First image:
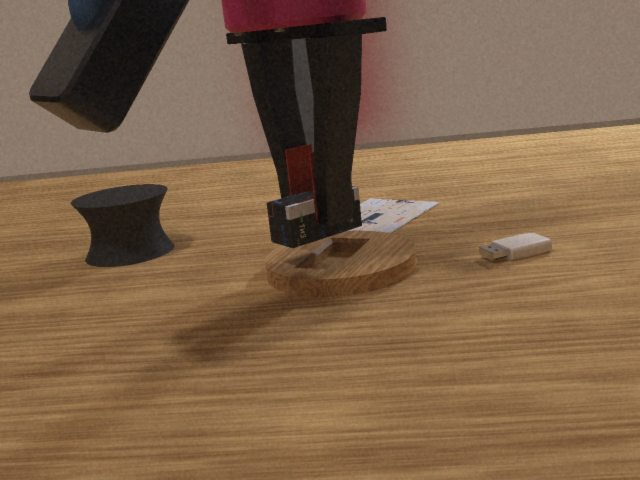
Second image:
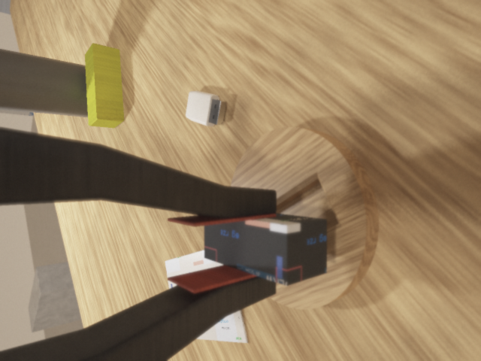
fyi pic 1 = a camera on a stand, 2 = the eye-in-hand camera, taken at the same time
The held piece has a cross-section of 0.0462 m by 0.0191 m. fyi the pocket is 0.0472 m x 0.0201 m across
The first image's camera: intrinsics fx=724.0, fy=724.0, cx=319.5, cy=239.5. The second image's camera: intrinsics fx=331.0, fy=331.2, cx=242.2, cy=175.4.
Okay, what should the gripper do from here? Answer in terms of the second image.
Twist the held piece 29° counterclockwise, as seen from its tail end. Shift the held piece 5.3 mm up in the image and 5.5 mm farther from the camera. Then push it straight in.
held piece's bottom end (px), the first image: (317, 233)
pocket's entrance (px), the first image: (333, 252)
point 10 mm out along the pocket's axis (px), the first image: (331, 234)
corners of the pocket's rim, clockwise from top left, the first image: (298, 266), (332, 238), (366, 239), (334, 268)
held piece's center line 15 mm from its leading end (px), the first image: (314, 206)
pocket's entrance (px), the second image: (286, 223)
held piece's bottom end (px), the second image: (279, 236)
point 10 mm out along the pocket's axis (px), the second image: (270, 225)
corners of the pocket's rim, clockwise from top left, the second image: (248, 222), (315, 178), (335, 224), (261, 261)
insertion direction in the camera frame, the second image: [0.76, 0.00, 0.65]
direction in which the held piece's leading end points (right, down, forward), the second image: [0.76, 0.00, 0.65]
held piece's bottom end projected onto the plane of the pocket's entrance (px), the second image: (297, 233)
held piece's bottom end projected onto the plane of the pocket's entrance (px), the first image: (319, 254)

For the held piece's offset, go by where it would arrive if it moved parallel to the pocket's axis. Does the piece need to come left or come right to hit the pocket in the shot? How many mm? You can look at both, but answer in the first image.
Right, 7.5 mm

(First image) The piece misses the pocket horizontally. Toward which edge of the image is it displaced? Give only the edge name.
left
